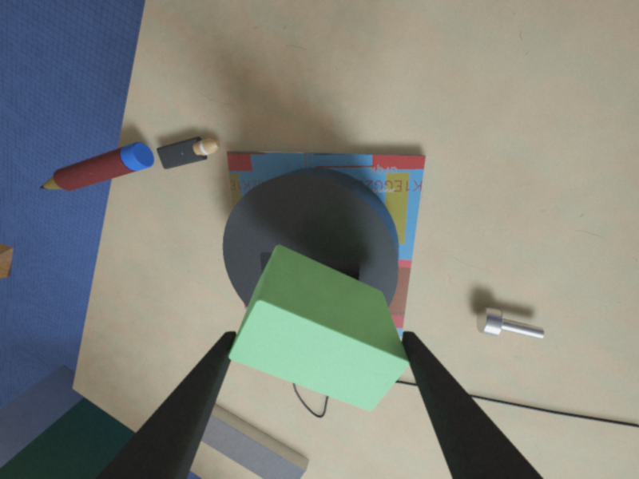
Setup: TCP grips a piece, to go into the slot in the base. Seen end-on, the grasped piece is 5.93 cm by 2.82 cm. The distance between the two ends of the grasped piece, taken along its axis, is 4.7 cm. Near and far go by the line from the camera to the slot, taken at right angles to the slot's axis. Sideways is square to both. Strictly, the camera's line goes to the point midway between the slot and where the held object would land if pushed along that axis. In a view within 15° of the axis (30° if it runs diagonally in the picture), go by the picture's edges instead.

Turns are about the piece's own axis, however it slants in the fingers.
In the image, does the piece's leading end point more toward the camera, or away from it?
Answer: away
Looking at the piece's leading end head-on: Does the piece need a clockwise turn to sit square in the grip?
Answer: yes
